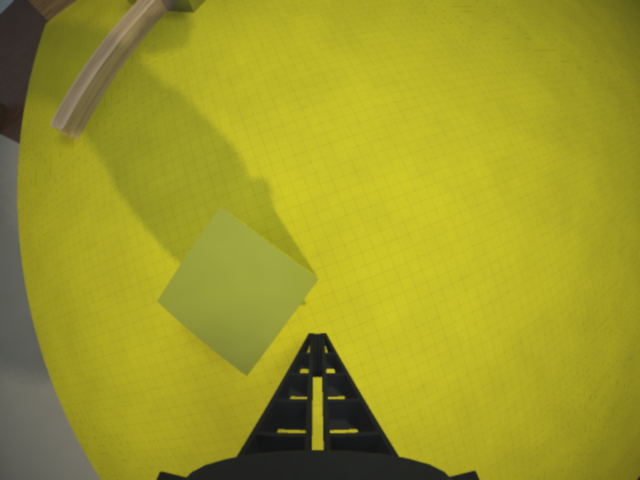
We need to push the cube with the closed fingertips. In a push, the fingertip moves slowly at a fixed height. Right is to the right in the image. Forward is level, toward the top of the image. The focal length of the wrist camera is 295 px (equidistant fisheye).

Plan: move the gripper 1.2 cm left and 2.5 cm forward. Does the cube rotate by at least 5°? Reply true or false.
true
